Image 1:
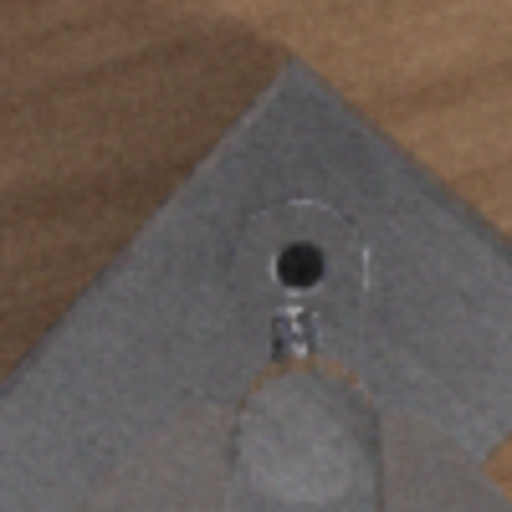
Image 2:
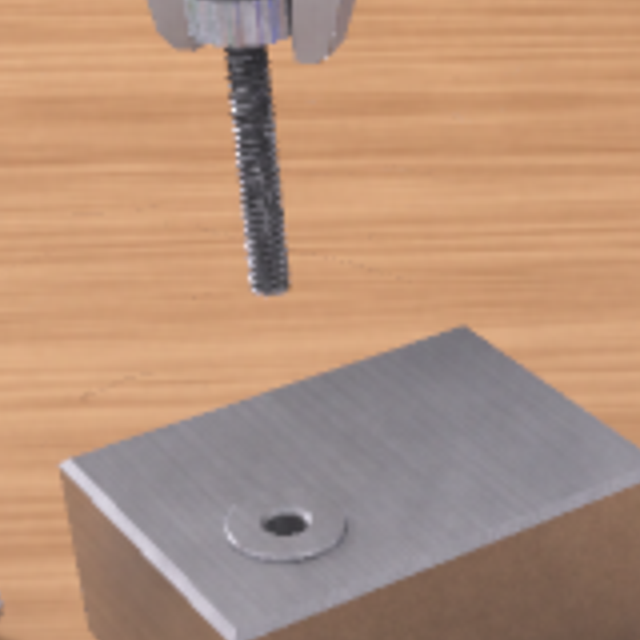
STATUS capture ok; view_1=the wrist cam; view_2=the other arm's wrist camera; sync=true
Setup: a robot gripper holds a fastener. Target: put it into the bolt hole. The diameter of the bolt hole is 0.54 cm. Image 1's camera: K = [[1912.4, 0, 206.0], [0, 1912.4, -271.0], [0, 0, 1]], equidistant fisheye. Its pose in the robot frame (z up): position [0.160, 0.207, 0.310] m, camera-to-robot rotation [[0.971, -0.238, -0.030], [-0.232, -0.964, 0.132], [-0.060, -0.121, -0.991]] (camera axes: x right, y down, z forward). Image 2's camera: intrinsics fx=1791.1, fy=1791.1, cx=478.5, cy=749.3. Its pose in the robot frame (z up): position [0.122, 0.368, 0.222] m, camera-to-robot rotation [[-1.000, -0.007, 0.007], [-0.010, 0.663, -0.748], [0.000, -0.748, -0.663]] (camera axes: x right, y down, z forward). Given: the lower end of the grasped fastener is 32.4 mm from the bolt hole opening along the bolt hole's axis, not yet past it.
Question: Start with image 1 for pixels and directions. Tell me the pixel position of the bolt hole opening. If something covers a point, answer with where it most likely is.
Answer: (299, 268)

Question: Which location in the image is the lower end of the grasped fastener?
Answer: (293, 329)

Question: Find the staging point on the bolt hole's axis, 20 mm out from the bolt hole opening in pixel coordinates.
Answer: (297, 298)

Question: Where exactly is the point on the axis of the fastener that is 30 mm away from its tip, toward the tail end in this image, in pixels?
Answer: (305, 422)

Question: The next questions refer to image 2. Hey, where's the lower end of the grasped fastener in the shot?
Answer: (270, 289)

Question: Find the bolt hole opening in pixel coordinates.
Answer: (286, 520)

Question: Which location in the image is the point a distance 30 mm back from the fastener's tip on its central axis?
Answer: (243, 26)

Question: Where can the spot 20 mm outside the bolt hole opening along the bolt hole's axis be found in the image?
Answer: (274, 385)

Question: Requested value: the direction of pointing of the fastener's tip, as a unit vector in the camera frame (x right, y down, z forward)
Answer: [0.03, 0.80, 0.60]

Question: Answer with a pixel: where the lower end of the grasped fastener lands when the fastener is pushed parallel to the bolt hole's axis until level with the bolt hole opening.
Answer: (289, 517)

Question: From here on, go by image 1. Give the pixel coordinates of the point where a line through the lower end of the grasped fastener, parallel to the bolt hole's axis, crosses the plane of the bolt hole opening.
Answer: (297, 276)

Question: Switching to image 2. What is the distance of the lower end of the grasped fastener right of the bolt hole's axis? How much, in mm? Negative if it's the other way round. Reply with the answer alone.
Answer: 0.5

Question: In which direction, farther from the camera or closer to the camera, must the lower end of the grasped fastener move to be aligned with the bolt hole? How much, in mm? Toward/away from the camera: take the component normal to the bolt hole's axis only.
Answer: Closer, 0.8 mm

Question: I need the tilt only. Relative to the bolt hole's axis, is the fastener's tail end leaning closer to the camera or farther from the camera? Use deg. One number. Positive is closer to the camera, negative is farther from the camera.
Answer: -5
